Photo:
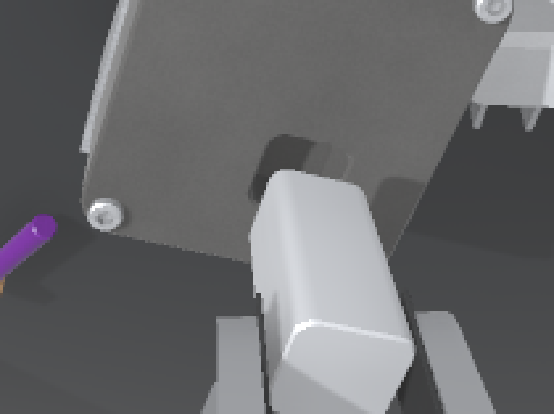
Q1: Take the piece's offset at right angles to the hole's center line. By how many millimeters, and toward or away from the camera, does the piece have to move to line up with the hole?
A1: 10.1 mm away from the camera.
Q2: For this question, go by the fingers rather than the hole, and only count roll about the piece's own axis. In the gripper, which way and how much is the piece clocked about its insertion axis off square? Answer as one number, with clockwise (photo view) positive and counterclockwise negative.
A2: 17°
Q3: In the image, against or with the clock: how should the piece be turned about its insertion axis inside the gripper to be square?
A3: against the clock
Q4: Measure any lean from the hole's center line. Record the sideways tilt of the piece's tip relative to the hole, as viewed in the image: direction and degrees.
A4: Right, 2°
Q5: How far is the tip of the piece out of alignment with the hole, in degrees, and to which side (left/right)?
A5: 2 degrees, right
